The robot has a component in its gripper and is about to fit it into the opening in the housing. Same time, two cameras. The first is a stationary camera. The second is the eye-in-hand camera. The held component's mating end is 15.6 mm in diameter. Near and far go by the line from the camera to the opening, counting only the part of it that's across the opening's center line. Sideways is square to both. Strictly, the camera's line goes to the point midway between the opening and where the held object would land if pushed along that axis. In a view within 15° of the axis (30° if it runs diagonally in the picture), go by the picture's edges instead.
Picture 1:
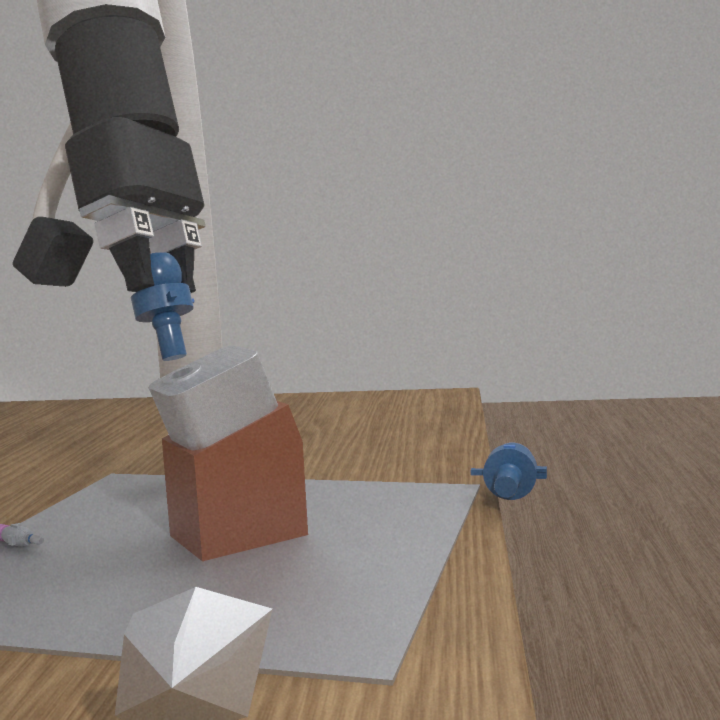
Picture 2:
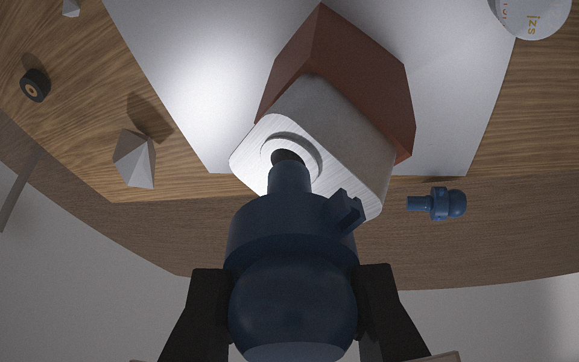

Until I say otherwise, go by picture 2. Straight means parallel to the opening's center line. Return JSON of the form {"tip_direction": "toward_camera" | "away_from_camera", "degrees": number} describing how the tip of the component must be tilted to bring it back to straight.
{"tip_direction": "toward_camera", "degrees": 17}

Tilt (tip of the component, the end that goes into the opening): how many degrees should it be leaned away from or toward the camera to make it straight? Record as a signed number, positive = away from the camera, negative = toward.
-17°

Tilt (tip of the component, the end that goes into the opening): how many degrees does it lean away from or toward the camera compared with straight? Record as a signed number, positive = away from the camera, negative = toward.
17°

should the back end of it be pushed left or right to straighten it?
left

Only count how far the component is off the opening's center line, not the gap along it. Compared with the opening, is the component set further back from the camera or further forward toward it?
Further forward

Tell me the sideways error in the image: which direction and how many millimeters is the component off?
Right, 3 mm

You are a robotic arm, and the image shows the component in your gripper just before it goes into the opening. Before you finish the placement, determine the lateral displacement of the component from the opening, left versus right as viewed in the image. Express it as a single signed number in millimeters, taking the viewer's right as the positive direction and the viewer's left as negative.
+3 mm
